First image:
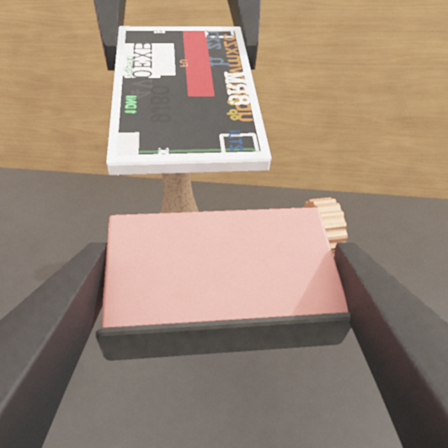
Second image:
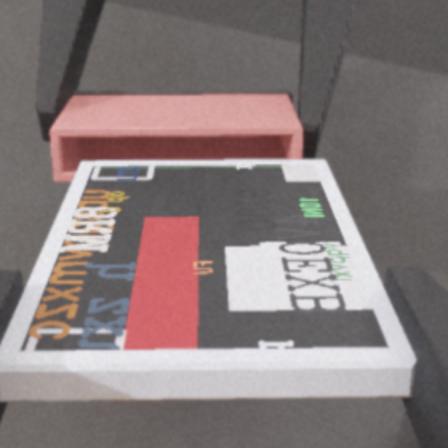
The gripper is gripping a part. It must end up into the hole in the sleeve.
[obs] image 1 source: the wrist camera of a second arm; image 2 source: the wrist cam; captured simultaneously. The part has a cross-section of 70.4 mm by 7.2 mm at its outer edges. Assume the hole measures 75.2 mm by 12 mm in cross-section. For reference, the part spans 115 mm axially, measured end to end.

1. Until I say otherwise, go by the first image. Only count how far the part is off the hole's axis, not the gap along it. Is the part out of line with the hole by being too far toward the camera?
Yes

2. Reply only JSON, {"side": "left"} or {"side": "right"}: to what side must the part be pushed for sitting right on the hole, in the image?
{"side": "right"}

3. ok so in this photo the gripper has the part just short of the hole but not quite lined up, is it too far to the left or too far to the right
too far to the left

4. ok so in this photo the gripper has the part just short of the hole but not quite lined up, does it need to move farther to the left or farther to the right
farther to the right
